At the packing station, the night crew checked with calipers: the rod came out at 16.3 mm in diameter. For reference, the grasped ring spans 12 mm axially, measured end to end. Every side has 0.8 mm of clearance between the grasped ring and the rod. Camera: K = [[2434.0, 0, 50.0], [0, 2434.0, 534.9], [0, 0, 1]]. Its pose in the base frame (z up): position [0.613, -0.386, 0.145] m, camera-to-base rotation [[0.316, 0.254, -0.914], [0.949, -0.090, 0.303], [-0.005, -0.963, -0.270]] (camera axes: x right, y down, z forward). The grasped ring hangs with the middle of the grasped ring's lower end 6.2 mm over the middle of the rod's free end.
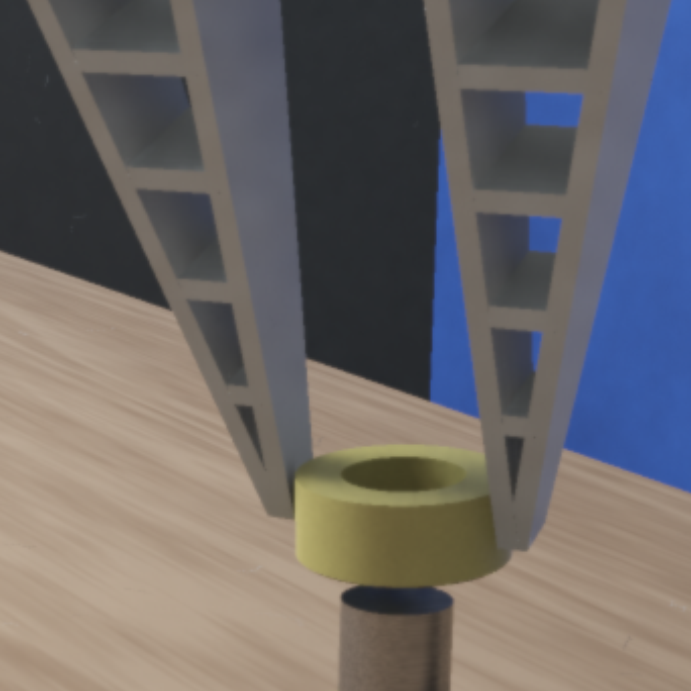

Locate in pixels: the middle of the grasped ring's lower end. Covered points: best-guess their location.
x=403, y=553
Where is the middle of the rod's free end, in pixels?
x=396, y=598
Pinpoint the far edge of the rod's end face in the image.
x=397, y=582
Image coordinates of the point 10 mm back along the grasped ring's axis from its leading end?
x=403, y=487
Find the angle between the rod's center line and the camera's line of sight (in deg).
73°
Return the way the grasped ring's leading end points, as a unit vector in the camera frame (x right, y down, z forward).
[0.04, 0.95, 0.30]
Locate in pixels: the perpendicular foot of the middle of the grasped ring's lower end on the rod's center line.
x=398, y=557
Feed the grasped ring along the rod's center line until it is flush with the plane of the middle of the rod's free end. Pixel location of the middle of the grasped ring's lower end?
x=401, y=594
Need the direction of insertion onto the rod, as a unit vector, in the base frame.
[0.00, 0.00, -1.00]
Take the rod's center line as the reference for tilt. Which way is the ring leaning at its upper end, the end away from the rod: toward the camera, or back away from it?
Toward the camera
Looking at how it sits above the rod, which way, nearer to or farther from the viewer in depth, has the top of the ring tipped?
Toward the viewer
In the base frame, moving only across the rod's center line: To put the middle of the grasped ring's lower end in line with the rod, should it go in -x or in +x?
+x
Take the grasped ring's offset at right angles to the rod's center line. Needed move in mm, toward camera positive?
2 mm
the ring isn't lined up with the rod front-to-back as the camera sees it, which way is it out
back, away from the camera
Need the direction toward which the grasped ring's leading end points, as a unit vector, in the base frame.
[-0.02, 0.05, -1.00]
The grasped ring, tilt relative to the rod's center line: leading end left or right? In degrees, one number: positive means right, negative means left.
+2
